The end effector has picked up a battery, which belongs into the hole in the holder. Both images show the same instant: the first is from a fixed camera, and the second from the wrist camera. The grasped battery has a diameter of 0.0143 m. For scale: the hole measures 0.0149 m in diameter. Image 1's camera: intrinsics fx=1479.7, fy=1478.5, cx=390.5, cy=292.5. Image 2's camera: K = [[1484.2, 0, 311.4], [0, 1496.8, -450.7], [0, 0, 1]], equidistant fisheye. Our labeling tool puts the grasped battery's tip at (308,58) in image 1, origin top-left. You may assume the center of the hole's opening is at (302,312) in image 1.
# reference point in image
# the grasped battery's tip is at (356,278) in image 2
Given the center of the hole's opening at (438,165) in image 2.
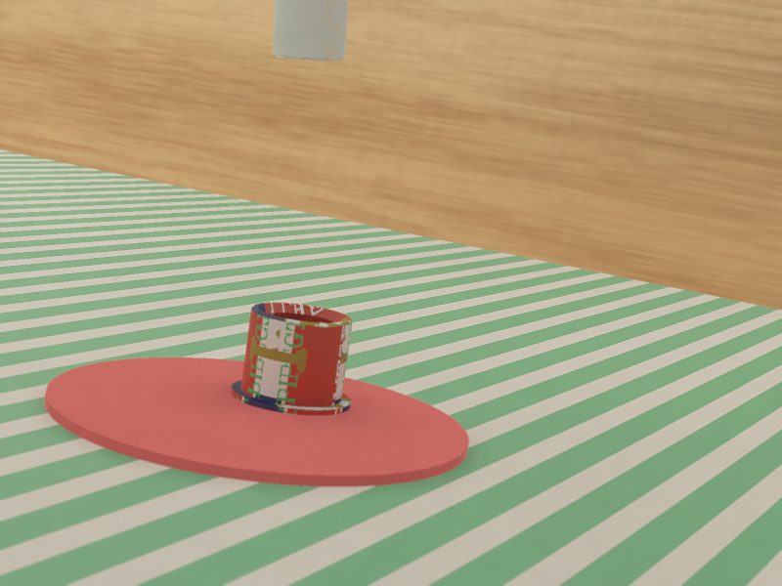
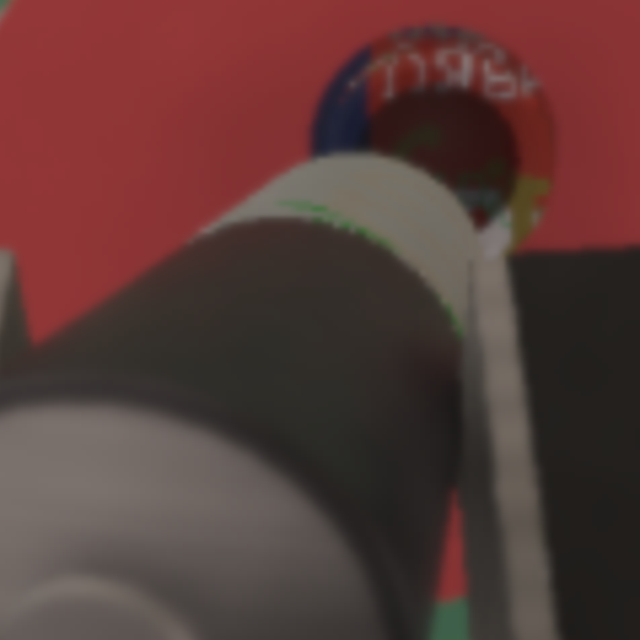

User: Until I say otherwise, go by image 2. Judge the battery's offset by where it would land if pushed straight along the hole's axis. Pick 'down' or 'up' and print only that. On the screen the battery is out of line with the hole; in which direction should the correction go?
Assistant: up
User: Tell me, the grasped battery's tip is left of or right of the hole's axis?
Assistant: left
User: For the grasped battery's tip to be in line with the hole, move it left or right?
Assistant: right
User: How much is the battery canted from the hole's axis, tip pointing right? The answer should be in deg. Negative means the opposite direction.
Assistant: 5.0
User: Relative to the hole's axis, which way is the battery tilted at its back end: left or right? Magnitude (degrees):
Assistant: left, 5.0 deg
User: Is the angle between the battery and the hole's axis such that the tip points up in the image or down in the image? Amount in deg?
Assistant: up, 0.5 deg
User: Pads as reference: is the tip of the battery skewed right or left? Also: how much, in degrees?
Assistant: right, 8.1 deg
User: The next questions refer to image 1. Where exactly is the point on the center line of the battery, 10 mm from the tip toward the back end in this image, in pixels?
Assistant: (311,6)
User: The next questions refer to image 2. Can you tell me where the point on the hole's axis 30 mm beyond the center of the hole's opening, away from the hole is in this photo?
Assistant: (450,211)
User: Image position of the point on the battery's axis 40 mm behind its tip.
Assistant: (199,522)
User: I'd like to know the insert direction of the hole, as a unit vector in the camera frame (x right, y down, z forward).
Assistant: [0.05, 0.30, 0.95]
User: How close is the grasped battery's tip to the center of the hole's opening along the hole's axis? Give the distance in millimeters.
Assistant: 51 mm
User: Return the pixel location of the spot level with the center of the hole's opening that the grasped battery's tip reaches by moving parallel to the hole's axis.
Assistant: (371,175)
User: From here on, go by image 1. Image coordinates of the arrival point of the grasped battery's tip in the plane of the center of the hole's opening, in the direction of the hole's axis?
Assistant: (275,311)
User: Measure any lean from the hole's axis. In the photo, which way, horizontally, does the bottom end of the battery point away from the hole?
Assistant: Right
